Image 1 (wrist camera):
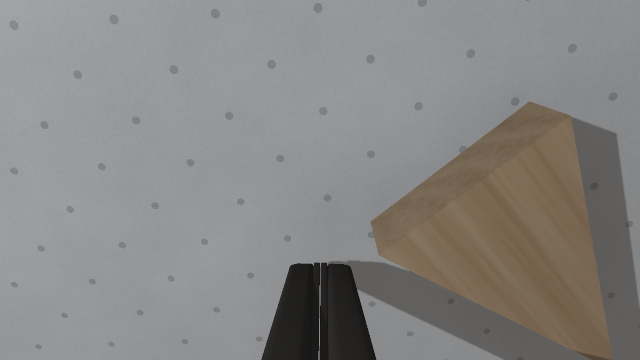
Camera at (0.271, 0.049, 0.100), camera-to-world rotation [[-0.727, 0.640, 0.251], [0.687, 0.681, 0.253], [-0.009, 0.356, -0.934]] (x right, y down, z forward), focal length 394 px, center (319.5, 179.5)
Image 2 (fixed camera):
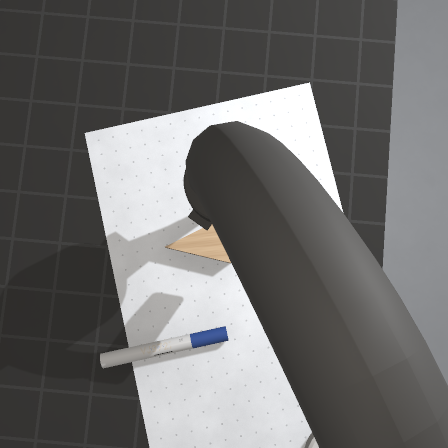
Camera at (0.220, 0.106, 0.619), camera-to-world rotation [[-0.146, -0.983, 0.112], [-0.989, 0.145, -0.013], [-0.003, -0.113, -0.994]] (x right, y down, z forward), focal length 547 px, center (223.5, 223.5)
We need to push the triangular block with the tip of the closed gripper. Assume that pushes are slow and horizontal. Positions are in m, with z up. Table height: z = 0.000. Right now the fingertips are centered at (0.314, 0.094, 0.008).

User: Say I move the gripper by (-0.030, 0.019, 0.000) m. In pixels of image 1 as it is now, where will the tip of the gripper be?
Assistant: (448, 249)

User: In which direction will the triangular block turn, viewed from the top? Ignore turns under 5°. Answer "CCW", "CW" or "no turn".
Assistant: CW

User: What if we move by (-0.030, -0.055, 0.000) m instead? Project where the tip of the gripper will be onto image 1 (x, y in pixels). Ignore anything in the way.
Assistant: (248, 38)

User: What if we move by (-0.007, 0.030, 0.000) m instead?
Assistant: (410, 320)

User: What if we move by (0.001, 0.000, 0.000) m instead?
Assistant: (317, 272)

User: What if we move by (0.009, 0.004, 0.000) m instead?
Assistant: (308, 298)
